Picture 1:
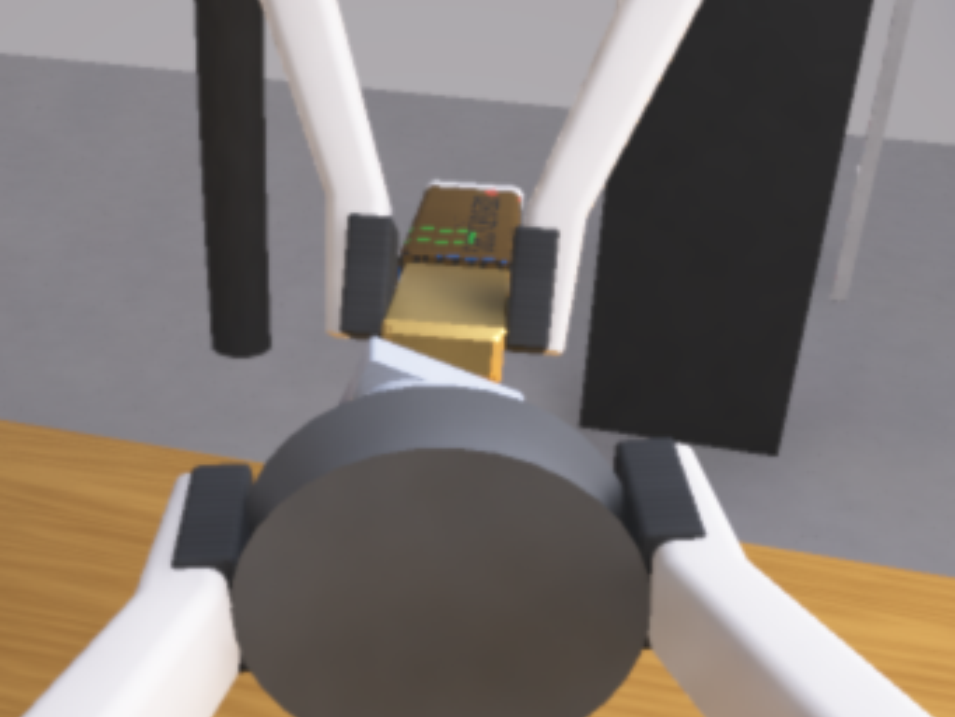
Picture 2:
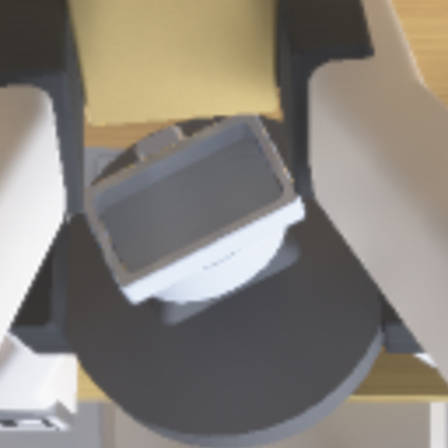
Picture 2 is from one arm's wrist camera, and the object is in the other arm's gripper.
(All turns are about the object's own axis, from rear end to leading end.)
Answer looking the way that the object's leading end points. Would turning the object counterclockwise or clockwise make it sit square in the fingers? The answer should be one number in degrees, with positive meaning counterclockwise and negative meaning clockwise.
27

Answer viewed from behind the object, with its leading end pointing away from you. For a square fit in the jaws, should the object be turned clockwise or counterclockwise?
Counterclockwise

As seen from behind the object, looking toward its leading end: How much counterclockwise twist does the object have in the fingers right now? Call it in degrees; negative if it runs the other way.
-27

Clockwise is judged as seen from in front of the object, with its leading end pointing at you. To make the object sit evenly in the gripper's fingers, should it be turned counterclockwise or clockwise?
Clockwise
